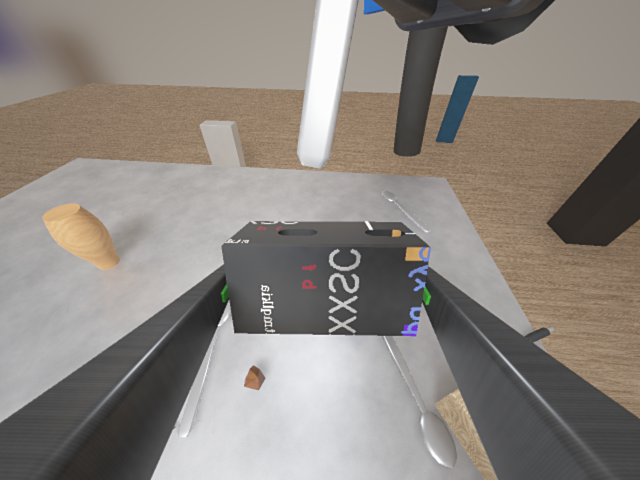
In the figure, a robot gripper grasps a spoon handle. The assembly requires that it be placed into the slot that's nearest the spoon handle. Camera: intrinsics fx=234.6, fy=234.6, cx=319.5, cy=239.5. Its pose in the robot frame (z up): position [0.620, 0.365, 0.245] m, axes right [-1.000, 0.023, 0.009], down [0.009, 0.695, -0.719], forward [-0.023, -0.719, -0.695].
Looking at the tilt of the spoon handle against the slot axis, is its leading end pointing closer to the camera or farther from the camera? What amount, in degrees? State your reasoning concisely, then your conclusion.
If it were straight, the spoon handle would be seen about 88° from end-on
It's seen about 86° from end-on
Its back end leans 88 - 86 = 2° closer to the camera, so its leading end points farther from the camera
Answer: farther, 2°
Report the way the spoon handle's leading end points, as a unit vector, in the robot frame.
[0.17, 0.38, -0.91]
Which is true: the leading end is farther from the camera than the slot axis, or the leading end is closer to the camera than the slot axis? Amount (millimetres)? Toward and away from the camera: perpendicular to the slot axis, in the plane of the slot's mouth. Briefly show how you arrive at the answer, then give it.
Leading end at (311, 166), slot at (297, 232)
Gap along the axis ≈ 27.7 mm
Pushed straight in, it lands at (312, 235)
Its miss has a component of 3.6 px closer to the camera
Scale that way ≈ 0.71 px/mm
Offset = 3.6 / 0.71 = 5.1 mm
Answer: closer, 5.1 mm
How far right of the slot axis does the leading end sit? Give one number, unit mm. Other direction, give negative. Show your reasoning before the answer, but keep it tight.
Leading end at (311, 166), slot at (297, 232)
Gap along the axis ≈ 27.7 mm
Pushed straight in, it lands at (312, 235)
Its miss has a component of 14.7 px right
Scale that way ≈ 2.33 px/mm
Offset = 14.7 / 2.33 = 6.3 mm
Answer: 6.3
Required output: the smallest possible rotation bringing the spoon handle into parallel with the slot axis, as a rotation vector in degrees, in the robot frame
[2, 9, 4]
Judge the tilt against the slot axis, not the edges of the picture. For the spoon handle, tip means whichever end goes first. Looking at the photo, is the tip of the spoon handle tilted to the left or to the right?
To the left.
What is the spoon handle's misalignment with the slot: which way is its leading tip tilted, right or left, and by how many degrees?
Left, 10 degrees
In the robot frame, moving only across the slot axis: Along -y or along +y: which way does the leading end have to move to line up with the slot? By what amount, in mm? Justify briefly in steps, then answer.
Move right ≈ -6.3 mm, along [-1.00, -0.04, -0.02]
Move farther from the camera ≈ 5.1 mm, along [0.04, -0.91, -0.42]
y: -6.3 × -0.04 + 5.1 × -0.91 = -4.4 mm
Answer: -y, 4.4 mm
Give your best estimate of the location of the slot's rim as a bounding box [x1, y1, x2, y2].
[277, 229, 317, 235]
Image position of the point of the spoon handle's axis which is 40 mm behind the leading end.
(331, 38)
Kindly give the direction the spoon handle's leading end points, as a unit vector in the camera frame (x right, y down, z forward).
[-0.17, 0.92, 0.35]
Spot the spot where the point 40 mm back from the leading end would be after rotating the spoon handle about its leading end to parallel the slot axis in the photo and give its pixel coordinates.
(310, 38)
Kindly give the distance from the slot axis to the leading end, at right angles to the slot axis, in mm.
8.1 mm
